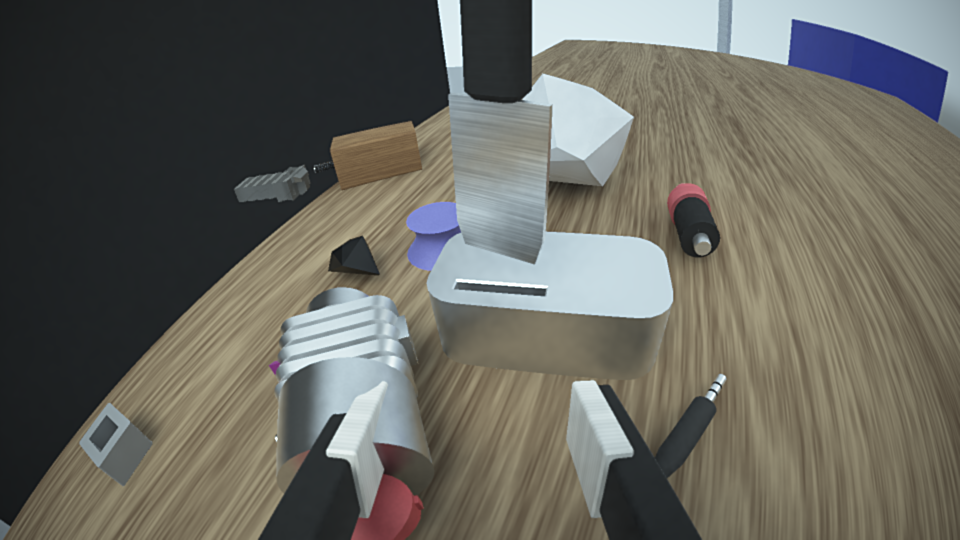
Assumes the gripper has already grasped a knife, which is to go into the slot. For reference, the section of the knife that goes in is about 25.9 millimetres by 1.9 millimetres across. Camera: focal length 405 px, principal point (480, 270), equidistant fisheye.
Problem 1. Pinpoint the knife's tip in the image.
(499, 252)

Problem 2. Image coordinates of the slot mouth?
(499, 287)

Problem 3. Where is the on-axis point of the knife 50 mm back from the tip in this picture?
(497, 73)

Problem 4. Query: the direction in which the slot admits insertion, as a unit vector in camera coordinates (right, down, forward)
[0.10, 0.79, 0.61]

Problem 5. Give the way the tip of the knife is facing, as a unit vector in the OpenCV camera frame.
[0.03, 0.78, 0.62]

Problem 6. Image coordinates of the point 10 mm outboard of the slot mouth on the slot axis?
(496, 260)

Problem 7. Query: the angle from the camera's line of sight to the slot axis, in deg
49.7°

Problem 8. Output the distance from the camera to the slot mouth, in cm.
12.1 cm

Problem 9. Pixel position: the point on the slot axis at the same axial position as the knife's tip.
(496, 255)

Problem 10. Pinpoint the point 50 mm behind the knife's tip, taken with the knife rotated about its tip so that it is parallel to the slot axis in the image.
(481, 74)

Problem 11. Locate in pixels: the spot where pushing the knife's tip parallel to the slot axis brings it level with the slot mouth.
(502, 285)

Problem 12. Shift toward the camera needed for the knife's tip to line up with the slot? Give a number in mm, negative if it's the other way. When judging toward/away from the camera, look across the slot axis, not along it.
1

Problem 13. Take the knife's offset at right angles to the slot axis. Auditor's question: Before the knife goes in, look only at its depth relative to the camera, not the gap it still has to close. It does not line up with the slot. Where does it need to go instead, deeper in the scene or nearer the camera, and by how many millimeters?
Nearer the camera, 1 mm

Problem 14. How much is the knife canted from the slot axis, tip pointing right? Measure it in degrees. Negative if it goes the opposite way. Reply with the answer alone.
-4.1

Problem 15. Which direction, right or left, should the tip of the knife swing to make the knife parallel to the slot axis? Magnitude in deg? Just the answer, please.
Right, 4.1°

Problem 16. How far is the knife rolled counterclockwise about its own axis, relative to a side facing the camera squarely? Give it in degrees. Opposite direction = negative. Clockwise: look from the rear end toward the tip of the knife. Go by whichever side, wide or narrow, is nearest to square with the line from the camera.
-27.0

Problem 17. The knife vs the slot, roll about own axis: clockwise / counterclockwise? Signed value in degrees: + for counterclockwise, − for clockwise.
-15.4

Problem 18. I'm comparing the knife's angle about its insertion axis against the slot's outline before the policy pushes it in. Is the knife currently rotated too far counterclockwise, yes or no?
No.
